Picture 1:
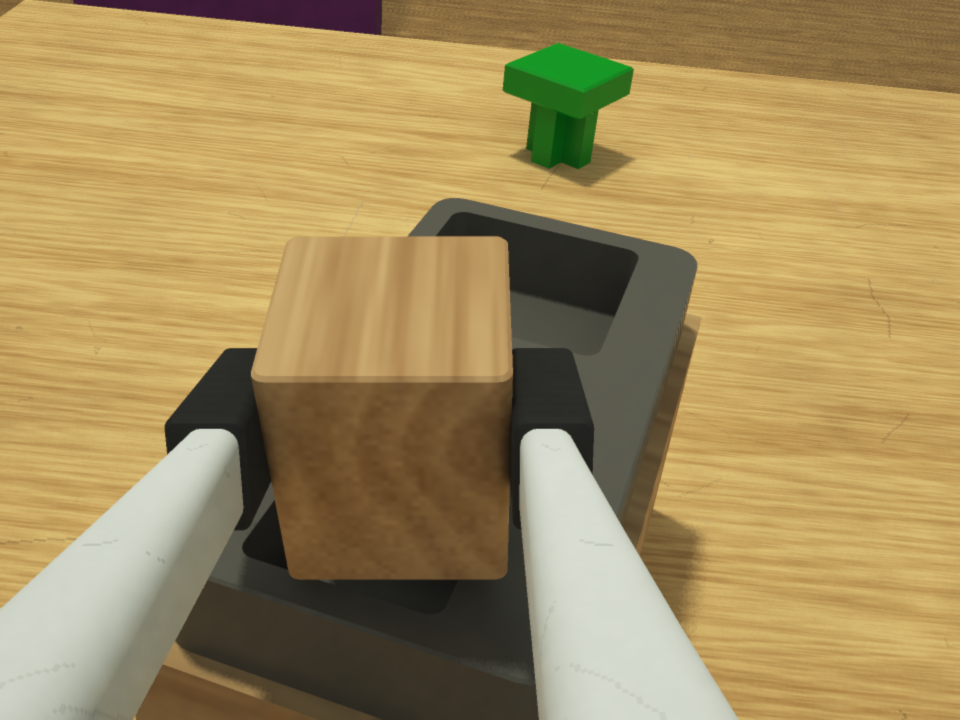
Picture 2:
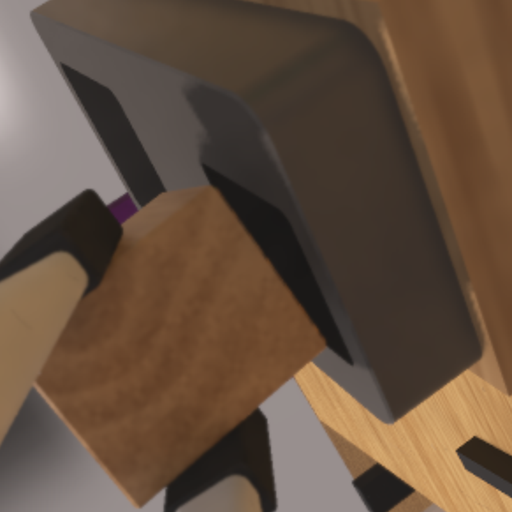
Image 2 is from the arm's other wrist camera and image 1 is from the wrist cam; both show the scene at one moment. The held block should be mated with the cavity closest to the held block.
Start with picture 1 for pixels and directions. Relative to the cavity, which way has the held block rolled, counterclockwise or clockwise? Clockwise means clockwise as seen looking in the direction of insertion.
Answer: Counterclockwise
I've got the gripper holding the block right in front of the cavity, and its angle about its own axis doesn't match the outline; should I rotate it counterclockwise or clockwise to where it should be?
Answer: Rotate it 18.6° clockwise.
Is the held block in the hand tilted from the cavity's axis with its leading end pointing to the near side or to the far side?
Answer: Far side
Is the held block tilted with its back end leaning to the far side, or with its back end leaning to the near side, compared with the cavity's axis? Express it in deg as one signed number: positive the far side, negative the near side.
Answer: -3.2
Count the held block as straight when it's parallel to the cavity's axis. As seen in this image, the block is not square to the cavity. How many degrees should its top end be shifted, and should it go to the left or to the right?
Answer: 4.7 degrees, to the right
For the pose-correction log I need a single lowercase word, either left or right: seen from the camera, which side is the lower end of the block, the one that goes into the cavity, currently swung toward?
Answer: right
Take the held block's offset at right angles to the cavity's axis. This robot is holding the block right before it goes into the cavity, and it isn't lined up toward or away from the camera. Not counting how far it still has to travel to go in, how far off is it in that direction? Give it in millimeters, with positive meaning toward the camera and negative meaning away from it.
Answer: +2.9 mm
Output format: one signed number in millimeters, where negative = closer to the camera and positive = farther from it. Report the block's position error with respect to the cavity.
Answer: -2.9
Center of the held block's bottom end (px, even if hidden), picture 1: (403, 499)
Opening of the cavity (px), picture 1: (379, 511)
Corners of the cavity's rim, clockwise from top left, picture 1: (329, 423), (507, 474), (440, 619), (235, 552)
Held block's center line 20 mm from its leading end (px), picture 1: (396, 392)
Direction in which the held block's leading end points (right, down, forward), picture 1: [0.00, 0.77, 0.64]
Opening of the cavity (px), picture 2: (275, 262)
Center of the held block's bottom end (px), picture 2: (240, 263)
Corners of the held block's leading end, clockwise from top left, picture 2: (164, 193), (215, 185), (328, 344), (260, 324)
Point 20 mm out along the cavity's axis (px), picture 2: (169, 334)
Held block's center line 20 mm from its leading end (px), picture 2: (137, 347)
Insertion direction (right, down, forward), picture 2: [0.82, -0.55, 0.16]
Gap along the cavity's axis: 5.4 mm
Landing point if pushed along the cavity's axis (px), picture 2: (269, 243)
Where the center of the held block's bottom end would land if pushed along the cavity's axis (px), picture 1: (402, 526)
